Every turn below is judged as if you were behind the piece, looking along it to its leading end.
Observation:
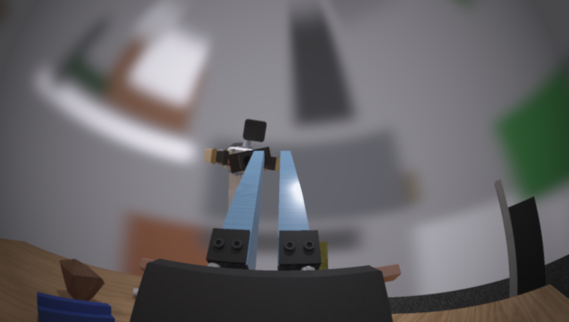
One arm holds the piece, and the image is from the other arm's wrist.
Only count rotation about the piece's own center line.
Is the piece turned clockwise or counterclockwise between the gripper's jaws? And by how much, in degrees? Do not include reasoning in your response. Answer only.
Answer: 18° clockwise
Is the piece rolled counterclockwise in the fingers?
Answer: No
